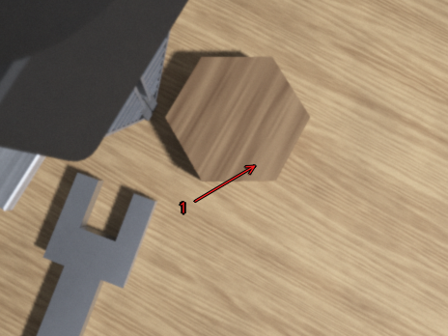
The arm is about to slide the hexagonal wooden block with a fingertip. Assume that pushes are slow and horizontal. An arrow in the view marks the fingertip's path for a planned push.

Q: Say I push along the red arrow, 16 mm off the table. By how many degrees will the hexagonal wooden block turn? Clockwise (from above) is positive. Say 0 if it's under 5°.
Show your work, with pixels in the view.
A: The push goes from [195, 201] to [254, 166].
In the view, it goes mostly right.
The center of mass is at [236, 120].
The push's line passes below the center of mass.
Pushing right, below the center of mass, turns it counterclockwise.
Answer: -26
